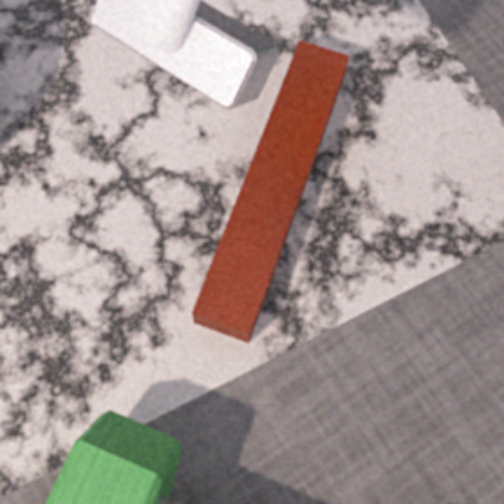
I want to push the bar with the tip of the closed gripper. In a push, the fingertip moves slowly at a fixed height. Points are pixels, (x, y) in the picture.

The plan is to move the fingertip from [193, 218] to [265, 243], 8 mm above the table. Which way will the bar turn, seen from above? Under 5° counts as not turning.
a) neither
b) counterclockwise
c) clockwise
b

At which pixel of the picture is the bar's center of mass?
[275, 182]
